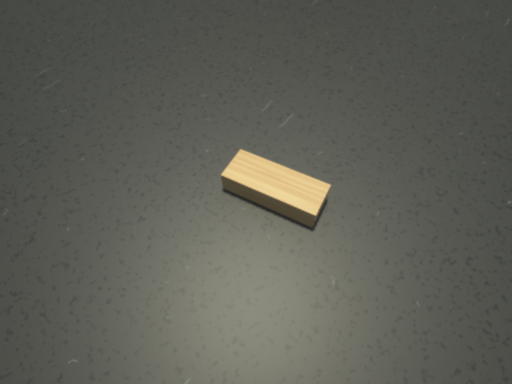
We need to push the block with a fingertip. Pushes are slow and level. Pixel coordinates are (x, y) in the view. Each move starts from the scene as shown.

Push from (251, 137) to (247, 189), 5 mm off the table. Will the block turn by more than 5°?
Yes

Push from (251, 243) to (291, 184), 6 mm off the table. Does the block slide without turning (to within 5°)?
No.

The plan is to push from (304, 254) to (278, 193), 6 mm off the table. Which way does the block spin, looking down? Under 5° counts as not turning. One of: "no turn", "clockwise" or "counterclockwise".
counterclockwise

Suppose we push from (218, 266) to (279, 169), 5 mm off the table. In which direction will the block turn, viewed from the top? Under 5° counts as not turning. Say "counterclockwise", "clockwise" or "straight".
clockwise

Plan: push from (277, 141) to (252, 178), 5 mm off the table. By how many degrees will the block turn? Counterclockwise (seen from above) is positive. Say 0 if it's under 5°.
41

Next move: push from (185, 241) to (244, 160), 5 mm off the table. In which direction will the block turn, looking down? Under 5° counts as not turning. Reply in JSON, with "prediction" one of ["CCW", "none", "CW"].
{"prediction": "CW"}

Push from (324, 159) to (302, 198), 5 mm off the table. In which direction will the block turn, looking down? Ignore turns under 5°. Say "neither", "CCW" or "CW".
CW

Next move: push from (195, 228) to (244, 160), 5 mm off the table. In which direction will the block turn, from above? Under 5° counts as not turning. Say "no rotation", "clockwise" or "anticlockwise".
clockwise

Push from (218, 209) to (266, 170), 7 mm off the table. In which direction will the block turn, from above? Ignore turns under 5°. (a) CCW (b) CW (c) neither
b

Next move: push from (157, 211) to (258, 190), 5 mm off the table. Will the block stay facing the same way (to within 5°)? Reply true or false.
false
